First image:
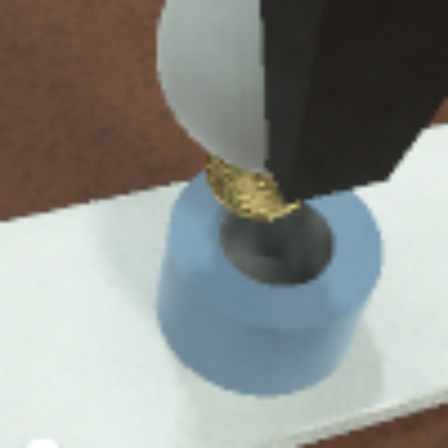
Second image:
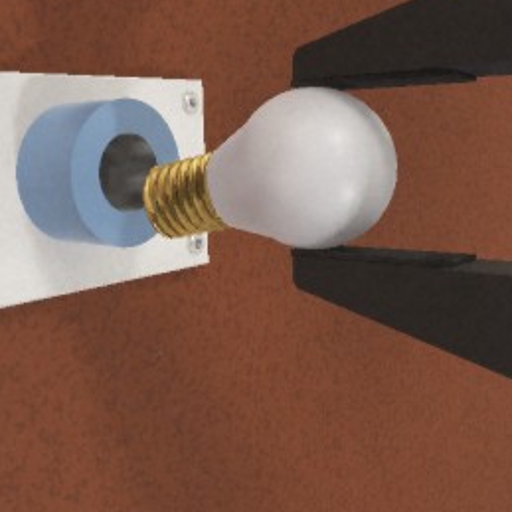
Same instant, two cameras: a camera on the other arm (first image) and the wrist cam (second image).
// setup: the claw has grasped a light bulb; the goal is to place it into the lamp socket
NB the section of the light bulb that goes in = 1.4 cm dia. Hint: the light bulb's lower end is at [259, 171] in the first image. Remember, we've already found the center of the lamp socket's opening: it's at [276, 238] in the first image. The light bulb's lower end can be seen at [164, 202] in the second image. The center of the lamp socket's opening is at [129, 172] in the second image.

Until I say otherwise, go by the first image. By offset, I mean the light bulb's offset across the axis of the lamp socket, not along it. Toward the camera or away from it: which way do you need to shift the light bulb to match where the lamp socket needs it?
Toward

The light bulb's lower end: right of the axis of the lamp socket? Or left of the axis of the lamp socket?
Left

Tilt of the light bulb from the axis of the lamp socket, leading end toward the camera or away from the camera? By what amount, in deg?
15° away

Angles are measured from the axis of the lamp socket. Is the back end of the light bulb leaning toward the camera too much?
Yes
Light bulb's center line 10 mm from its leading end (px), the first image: [265, 136]
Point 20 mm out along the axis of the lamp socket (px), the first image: [305, 136]
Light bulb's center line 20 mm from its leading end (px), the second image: [259, 180]
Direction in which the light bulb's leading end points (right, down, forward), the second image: [-0.82, 0.21, 0.54]
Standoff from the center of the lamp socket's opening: 7.5 mm
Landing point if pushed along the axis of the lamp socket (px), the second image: [136, 201]
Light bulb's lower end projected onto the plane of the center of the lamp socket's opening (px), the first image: [249, 208]

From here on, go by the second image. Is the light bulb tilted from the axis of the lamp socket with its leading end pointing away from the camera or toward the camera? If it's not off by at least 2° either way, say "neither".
Toward
